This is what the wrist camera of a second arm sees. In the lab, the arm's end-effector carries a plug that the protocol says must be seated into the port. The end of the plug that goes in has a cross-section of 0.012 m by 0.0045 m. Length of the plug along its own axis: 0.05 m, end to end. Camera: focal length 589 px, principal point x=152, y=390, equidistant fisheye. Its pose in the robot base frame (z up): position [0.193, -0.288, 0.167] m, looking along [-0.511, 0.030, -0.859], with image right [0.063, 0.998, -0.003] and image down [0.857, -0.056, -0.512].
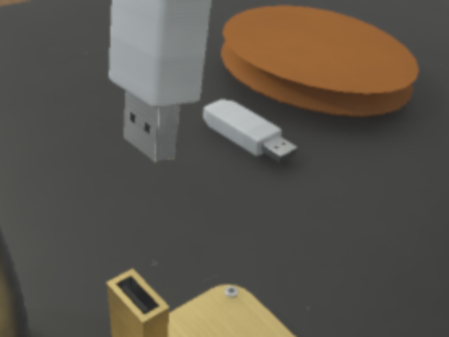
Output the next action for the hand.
Swing the plug's back end 4° left and 10° closer to the camera, pivoting on its lower end. Roll it 5° counterclockwise, as seen from its back end. Move the plug 3 mm left and 2 mm closer to the camera. Then guide it straight in.

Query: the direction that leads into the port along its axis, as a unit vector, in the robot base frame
[0.00, 0.00, -1.00]

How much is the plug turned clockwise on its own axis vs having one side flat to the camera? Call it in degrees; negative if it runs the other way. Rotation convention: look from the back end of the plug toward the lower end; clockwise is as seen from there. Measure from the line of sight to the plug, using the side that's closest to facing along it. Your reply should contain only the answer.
-32

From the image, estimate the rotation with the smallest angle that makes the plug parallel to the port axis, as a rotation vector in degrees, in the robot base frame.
[5, 10, 0]

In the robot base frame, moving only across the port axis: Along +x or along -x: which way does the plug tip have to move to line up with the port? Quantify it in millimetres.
2 mm +x

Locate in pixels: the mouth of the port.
x=137, y=294

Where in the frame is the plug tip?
x=148, y=147

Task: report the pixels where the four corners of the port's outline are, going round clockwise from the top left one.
x=114, y=283, x=130, y=274, x=160, y=306, x=144, y=315

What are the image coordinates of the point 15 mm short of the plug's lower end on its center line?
x=153, y=74

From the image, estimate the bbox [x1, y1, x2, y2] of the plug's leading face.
[122, 134, 175, 163]

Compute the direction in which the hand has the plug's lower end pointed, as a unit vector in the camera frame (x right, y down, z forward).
[-0.06, 0.65, 0.76]

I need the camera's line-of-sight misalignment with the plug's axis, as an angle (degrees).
64

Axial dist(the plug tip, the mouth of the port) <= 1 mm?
No

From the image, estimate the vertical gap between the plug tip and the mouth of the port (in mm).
41

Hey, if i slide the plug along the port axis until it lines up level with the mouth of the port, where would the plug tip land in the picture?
x=150, y=287

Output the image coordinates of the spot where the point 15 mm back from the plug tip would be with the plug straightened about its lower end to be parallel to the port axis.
x=147, y=80
